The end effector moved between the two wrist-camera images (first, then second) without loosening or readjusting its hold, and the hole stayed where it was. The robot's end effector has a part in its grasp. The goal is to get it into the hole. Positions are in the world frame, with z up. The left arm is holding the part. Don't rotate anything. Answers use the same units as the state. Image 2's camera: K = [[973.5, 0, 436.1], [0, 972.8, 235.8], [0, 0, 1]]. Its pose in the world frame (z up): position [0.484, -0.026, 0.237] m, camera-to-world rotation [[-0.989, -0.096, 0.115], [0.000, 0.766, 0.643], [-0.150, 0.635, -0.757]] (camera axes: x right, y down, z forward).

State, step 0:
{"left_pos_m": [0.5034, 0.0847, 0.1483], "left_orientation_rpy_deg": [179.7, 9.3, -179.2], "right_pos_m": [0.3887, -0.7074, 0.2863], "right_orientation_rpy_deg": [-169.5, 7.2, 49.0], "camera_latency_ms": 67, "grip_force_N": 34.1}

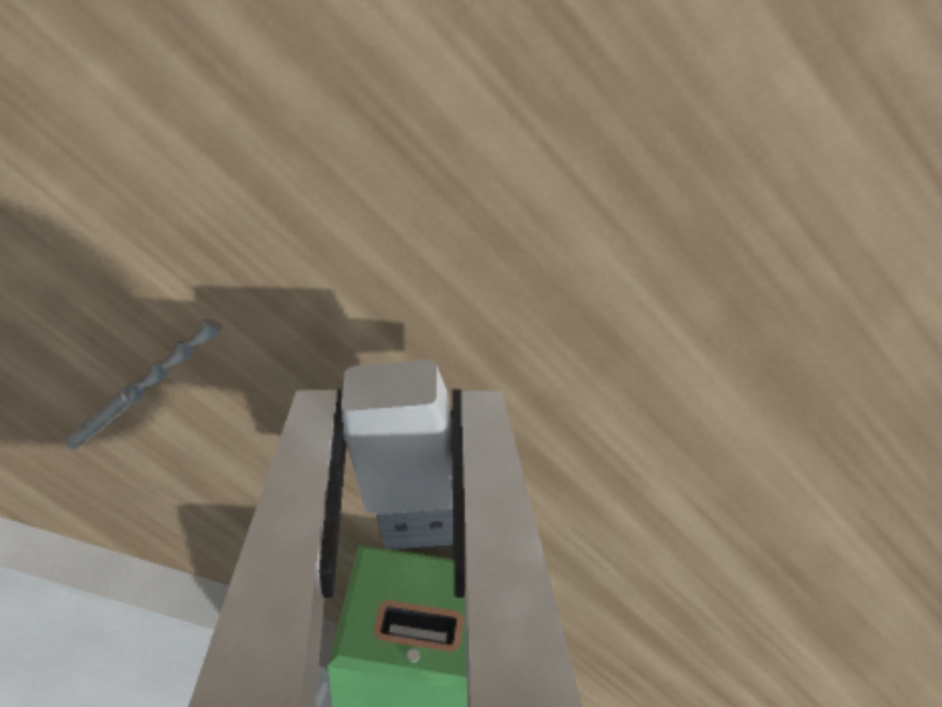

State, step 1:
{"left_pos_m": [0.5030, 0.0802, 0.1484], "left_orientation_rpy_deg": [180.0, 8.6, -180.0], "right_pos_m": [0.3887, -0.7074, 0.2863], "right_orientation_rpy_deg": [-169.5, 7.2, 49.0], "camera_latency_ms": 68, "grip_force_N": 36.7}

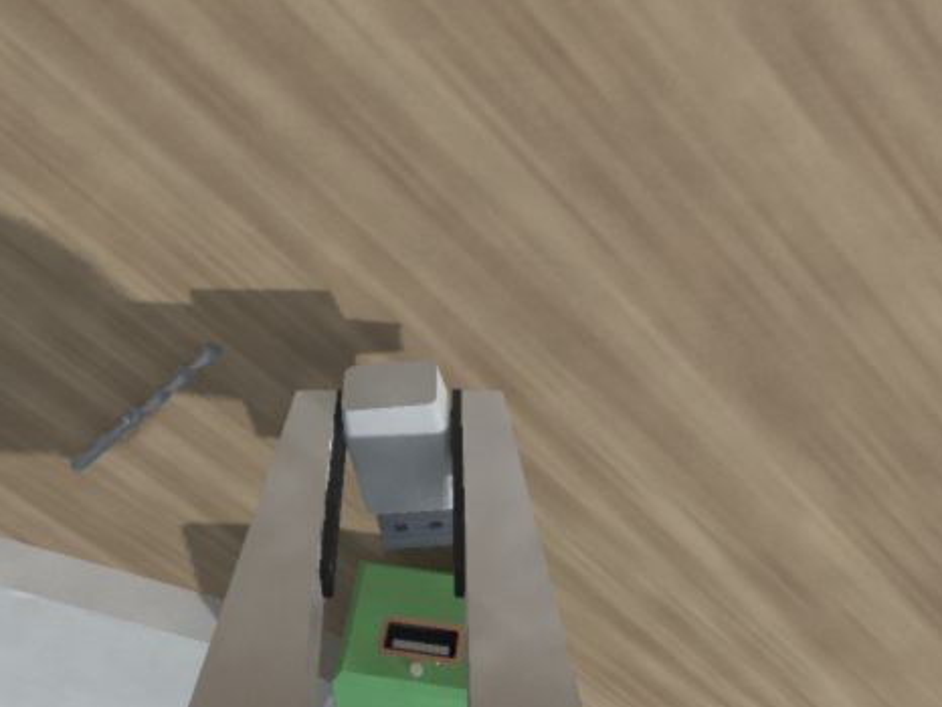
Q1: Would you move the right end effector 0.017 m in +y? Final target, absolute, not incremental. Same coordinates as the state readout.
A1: [0.3887, -0.6904, 0.2863]

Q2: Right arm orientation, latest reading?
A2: [-169.5, 7.2, 49.0]

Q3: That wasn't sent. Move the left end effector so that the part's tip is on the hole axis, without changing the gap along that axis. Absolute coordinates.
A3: [0.5033, 0.0802, 0.1508]
